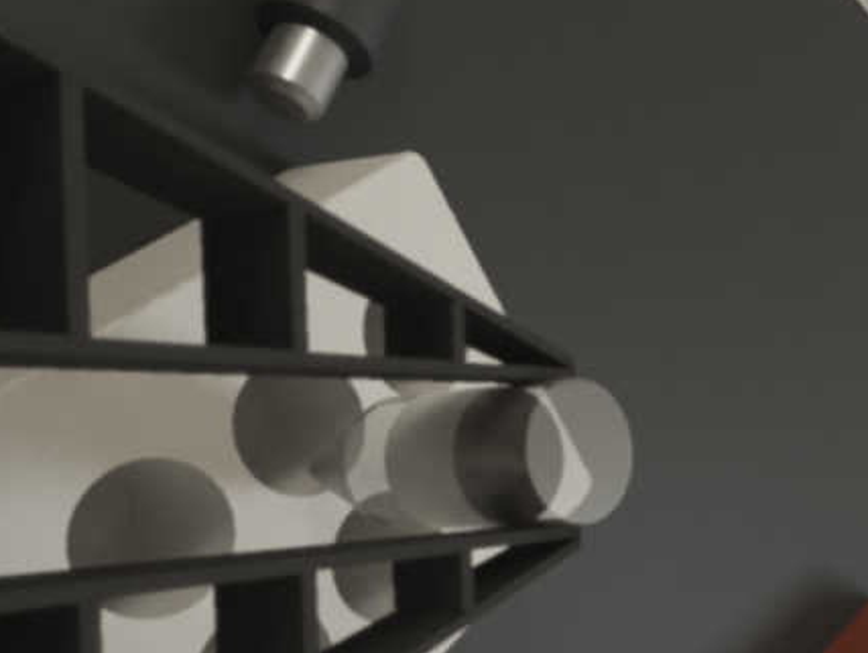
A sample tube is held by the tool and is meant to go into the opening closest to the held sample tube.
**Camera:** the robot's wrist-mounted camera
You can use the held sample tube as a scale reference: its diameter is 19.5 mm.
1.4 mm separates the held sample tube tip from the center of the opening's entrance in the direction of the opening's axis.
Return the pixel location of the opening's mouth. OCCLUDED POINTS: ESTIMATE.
[302, 425]

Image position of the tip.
[323, 468]

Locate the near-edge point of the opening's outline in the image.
[232, 425]

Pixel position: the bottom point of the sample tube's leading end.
[324, 484]

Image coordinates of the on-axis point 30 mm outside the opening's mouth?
[453, 422]

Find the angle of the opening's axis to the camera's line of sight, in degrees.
37°

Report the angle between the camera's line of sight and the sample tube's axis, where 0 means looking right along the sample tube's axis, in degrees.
36°

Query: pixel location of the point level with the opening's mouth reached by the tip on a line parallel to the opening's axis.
[317, 468]

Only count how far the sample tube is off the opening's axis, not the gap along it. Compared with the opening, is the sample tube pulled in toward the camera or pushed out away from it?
Pushed out

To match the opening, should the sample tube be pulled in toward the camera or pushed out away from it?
Pulled in

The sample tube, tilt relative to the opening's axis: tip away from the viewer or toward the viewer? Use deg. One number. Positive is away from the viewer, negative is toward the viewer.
2

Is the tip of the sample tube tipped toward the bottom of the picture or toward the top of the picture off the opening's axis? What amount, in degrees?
down, 3°

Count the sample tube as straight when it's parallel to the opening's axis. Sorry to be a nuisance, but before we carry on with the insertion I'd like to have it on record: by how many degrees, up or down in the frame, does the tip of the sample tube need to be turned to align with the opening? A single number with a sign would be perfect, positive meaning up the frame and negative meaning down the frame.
+3°

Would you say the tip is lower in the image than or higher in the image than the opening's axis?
lower

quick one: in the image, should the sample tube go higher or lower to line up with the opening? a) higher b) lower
a
